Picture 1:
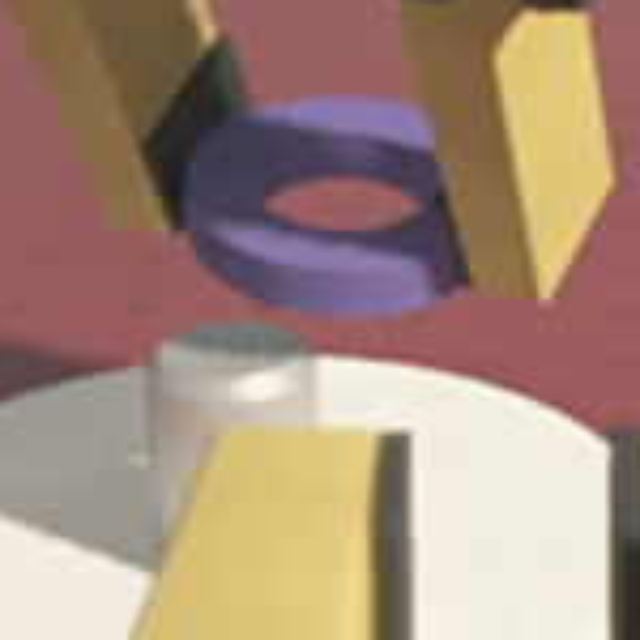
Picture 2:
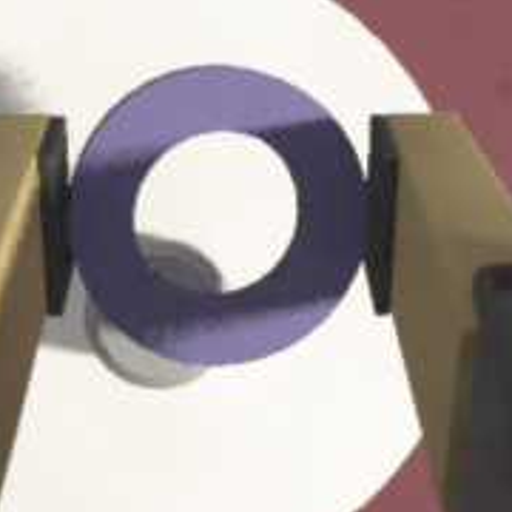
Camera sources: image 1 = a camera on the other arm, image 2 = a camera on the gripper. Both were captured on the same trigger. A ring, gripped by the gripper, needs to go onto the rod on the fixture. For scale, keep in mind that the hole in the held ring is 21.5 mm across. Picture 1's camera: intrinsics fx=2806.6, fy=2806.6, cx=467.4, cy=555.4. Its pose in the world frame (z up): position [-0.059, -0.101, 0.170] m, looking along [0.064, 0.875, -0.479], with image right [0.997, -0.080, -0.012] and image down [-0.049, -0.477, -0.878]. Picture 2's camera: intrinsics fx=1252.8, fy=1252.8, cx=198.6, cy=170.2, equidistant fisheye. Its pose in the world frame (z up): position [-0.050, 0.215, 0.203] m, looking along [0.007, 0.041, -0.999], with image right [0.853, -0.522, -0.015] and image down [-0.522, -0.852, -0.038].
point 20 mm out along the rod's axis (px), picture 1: (220, 192)
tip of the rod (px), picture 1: (229, 349)
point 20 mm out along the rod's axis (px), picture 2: (150, 329)
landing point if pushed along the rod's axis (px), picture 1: (346, 316)
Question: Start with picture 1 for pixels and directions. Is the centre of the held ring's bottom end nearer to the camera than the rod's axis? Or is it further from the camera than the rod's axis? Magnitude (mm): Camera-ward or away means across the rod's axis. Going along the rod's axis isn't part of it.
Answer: further, 8 mm
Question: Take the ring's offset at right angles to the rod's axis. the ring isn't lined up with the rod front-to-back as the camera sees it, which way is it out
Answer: back, away from the camera
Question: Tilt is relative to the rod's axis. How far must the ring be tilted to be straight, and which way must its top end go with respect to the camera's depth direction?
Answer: 12 degrees, top end away from the camera
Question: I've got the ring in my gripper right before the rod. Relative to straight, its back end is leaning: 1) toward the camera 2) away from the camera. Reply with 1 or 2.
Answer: 1
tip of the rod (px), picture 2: (158, 316)
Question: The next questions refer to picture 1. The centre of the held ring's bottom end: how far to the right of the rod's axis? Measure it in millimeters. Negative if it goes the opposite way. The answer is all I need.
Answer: 14
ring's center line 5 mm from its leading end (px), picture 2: (219, 217)
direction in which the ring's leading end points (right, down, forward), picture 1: [-0.04, 0.76, 0.65]
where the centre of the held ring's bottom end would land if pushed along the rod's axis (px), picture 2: (214, 211)
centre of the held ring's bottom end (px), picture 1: (343, 227)
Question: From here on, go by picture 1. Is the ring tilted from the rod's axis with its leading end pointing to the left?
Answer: yes
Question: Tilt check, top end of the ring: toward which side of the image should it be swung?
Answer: Left
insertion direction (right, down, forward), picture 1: [0.01, 0.88, 0.48]
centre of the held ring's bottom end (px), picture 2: (214, 210)
